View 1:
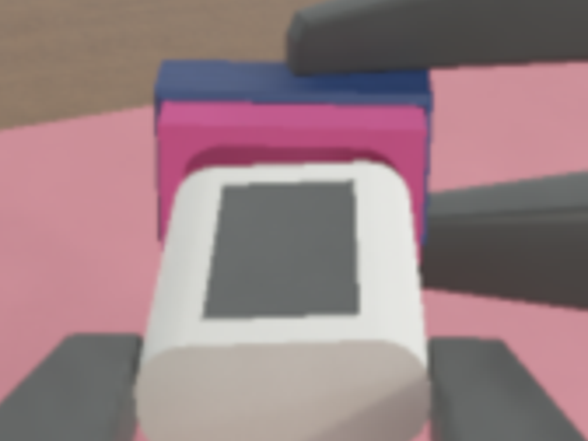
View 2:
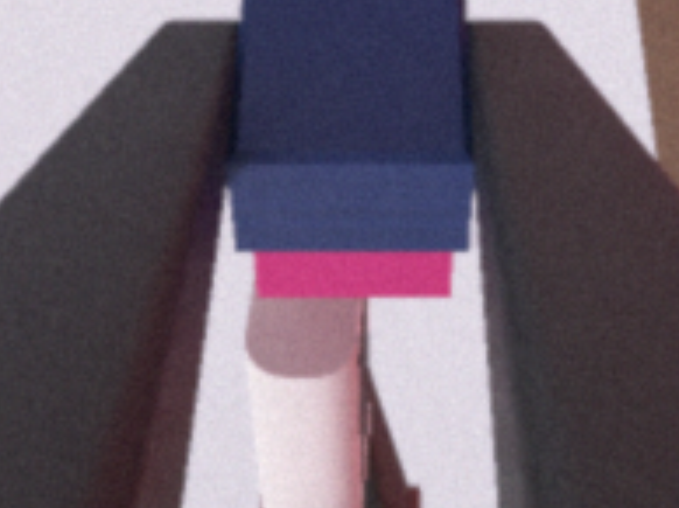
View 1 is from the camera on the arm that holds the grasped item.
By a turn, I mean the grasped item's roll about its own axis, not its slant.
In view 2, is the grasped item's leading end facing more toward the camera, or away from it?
toward

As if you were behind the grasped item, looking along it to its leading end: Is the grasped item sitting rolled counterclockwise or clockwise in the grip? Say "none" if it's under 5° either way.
none

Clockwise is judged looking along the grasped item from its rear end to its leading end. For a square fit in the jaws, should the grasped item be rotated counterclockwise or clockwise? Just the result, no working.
clockwise
